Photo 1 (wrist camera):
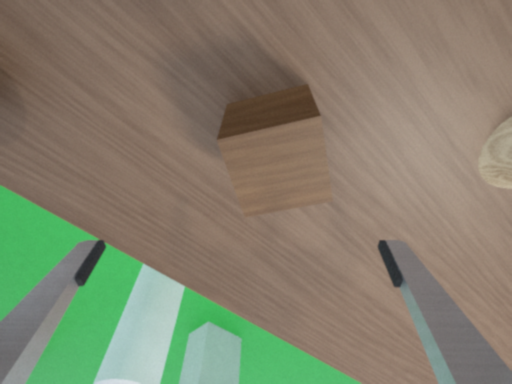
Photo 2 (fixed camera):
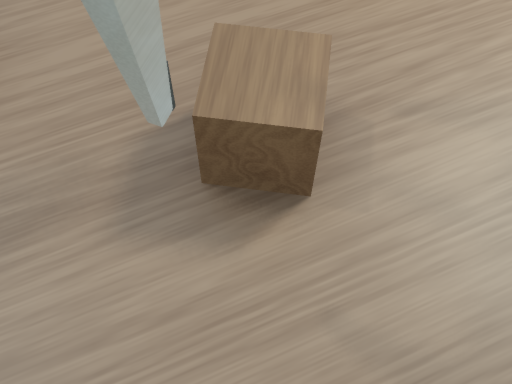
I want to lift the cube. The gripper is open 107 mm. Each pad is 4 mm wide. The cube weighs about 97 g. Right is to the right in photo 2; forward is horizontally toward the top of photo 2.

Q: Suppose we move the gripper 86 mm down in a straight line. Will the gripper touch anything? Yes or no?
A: No
